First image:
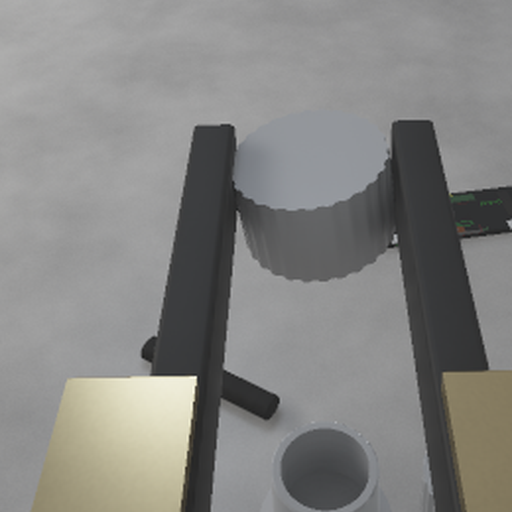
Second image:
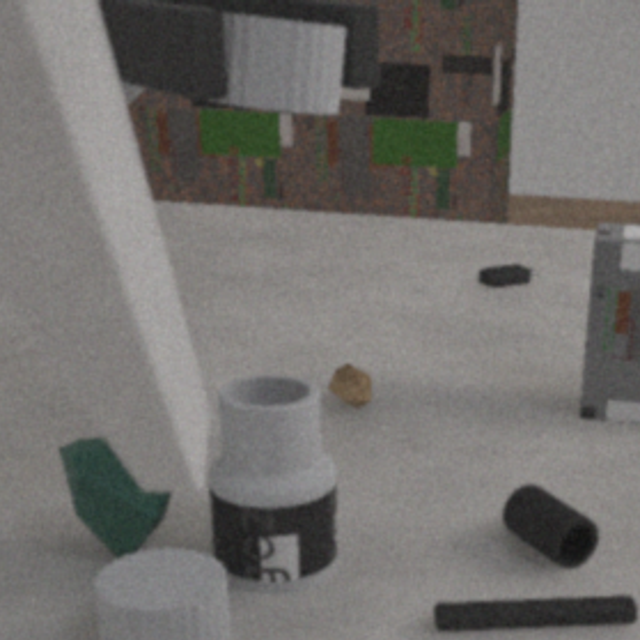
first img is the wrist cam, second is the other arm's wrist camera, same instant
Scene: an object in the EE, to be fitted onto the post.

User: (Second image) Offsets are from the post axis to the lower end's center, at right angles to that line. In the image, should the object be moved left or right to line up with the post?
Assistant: Left
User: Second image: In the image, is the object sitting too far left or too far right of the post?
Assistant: Right
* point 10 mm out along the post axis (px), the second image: (267, 356)
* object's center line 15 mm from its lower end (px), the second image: (273, 38)
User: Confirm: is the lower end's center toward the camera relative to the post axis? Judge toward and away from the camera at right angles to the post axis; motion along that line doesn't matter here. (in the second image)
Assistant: yes
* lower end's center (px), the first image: (321, 225)
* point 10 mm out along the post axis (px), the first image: (324, 443)
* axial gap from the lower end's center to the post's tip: 76 mm
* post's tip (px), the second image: (269, 391)
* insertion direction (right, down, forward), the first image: [0.03, 0.86, 0.51]
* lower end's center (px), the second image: (269, 105)
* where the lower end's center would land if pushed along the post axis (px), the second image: (280, 398)
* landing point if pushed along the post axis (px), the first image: (325, 443)
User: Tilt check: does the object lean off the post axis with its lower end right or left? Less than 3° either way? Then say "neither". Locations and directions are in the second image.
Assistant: left
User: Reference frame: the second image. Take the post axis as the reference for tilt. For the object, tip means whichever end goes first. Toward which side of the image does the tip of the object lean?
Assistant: Left
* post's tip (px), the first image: (324, 467)
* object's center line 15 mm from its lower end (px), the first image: (311, 172)
